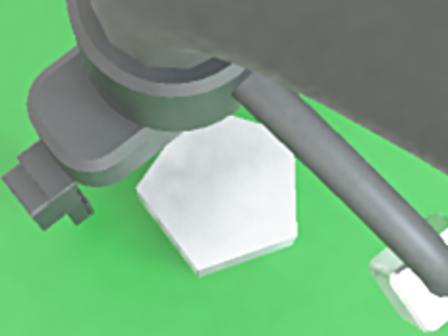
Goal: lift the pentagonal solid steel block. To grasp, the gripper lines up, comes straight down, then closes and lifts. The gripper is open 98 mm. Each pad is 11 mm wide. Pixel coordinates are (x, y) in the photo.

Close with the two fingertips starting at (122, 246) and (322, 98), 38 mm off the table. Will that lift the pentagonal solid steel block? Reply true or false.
false
